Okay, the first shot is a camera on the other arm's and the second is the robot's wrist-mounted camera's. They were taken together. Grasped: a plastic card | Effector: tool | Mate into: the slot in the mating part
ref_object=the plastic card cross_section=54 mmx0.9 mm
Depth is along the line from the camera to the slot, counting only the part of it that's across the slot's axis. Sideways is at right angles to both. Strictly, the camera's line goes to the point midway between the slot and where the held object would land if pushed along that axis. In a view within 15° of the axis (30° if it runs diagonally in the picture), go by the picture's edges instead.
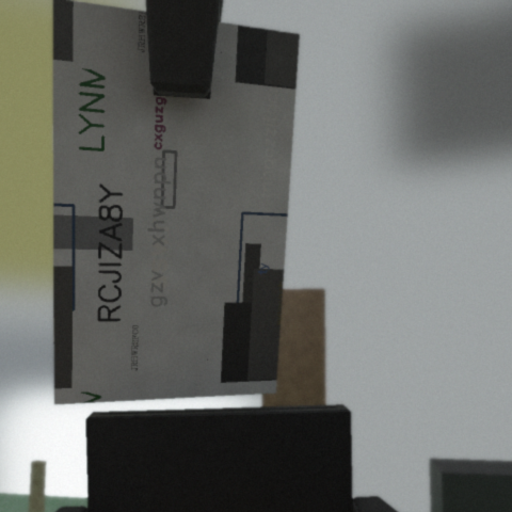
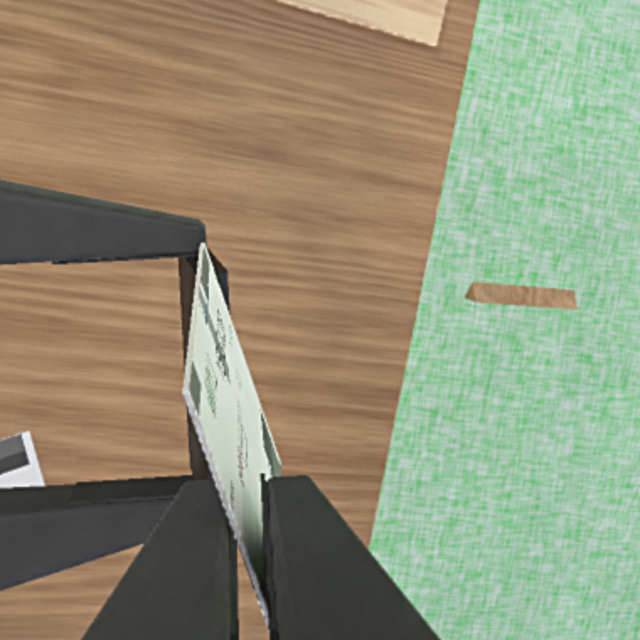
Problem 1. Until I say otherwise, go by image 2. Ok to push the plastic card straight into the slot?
Not yet. Tilt the plastic card's tail end 9.8° to the right, pivoting on its tip. Turn it 15.9° clockwise, as seen from its tail end. Shift the plastic card 9.6 mm to the left and 8.3 mm away from the viewer. Then push it straight in.

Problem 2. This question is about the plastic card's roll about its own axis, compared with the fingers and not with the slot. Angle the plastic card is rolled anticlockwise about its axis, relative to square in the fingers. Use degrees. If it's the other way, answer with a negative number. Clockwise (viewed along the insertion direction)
15.9
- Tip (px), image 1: (170, 398)
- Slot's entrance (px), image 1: (219, 410)
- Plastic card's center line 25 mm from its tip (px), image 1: (174, 296)
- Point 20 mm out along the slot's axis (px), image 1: (217, 324)
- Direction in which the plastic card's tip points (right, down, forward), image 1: [-0.05, 0.98, 0.18]
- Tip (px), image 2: (241, 354)
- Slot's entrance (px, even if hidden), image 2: (218, 403)
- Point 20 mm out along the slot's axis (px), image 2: (233, 434)
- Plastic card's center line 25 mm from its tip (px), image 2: (242, 397)
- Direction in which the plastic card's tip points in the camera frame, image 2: [-0.03, -0.18, 0.98]
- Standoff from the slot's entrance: 2.2 mm
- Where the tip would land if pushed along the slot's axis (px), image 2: (239, 351)
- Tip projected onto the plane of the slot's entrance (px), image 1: (171, 407)
